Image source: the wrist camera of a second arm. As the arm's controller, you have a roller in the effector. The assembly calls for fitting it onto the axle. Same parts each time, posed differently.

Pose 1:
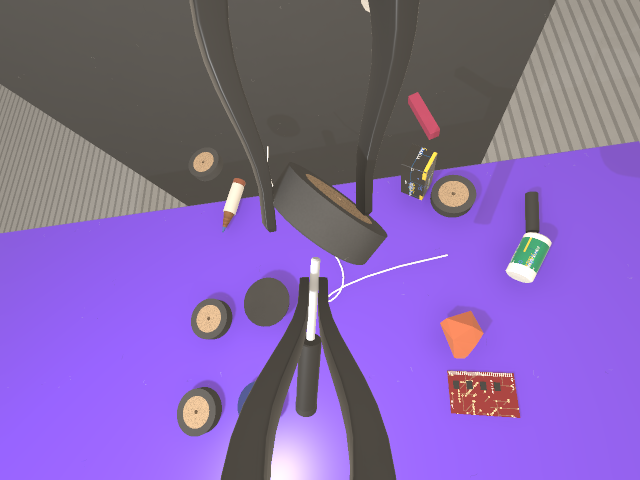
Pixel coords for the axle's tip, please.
(315, 258)
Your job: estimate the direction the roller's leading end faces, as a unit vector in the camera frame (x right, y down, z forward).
[-0.59, 0.77, 0.24]

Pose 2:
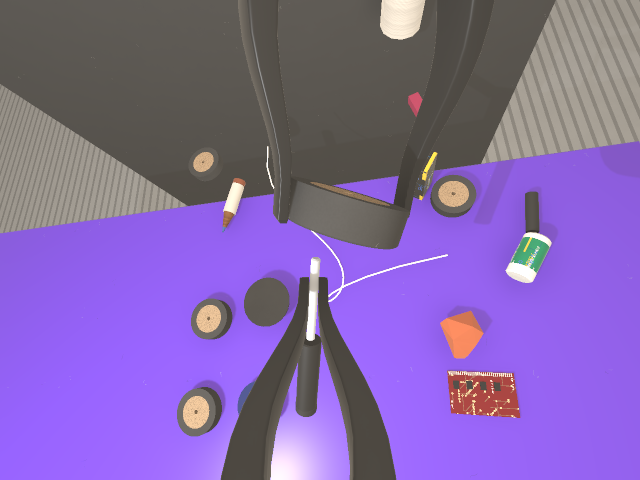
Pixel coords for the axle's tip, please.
(315, 258)
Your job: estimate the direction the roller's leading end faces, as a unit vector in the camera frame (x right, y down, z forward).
[-0.27, 0.94, 0.21]

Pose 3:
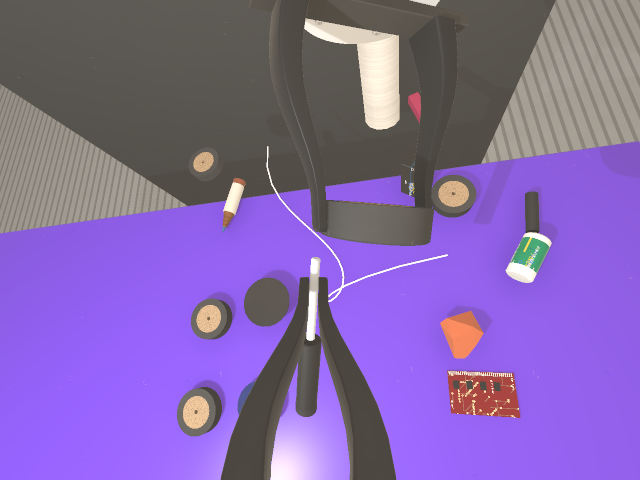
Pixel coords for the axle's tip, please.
(315, 258)
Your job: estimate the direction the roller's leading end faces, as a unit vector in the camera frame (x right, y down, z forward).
[-0.07, 0.99, 0.13]

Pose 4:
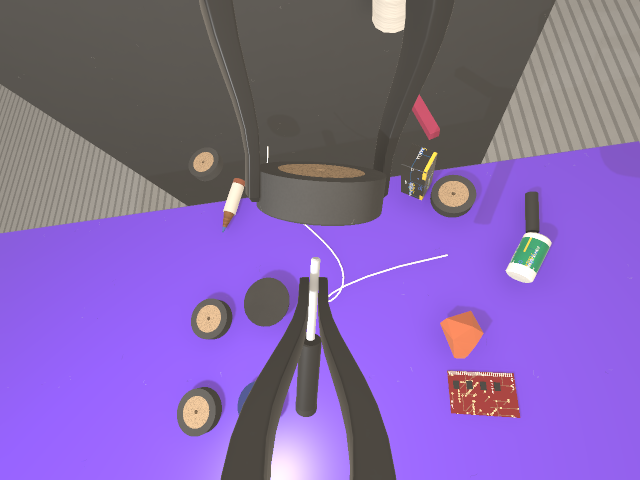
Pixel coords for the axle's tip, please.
(315, 258)
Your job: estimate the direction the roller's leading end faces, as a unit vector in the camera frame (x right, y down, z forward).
[-0.06, 0.94, 0.34]

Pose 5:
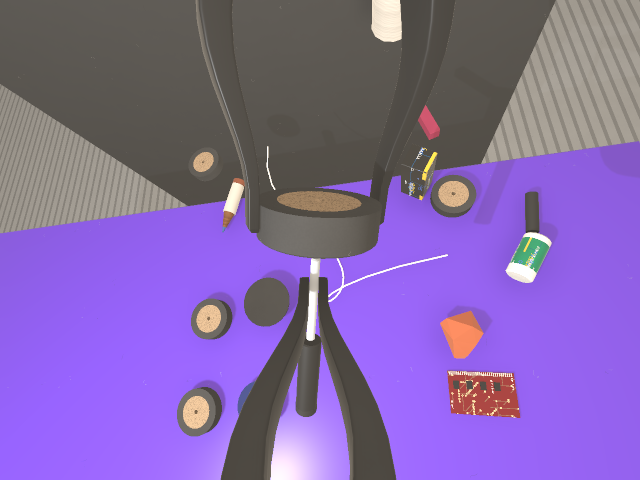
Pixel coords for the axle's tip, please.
(315, 258)
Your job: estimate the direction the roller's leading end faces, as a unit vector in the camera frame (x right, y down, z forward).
[-0.06, 0.94, 0.34]
